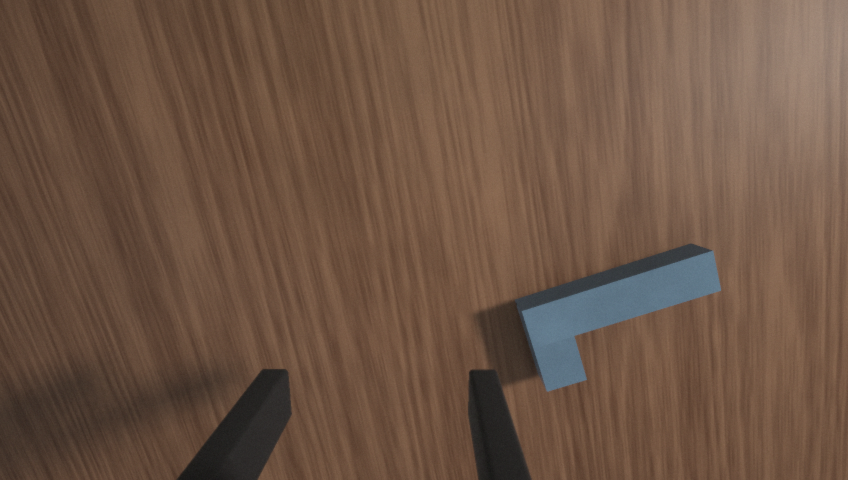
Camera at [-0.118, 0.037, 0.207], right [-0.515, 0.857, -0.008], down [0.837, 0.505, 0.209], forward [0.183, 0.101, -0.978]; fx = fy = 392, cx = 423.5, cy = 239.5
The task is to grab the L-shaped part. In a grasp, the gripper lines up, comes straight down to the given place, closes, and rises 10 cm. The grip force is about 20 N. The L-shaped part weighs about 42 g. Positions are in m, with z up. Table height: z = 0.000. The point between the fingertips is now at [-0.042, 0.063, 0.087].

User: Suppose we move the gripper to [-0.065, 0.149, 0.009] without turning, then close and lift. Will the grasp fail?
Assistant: No.

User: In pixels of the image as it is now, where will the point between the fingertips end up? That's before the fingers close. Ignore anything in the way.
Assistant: [553, 349]

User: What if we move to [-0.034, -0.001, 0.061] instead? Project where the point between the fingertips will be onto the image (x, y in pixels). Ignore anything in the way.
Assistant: [235, 291]

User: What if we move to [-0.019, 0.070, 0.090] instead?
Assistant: [363, 459]

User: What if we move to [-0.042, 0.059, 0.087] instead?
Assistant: [368, 387]

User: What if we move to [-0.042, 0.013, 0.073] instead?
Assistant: [264, 306]

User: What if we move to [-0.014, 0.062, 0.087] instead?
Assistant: [338, 451]

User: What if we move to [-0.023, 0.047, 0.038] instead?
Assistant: [340, 346]

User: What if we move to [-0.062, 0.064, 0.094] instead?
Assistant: [409, 357]

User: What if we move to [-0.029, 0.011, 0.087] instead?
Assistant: [223, 347]
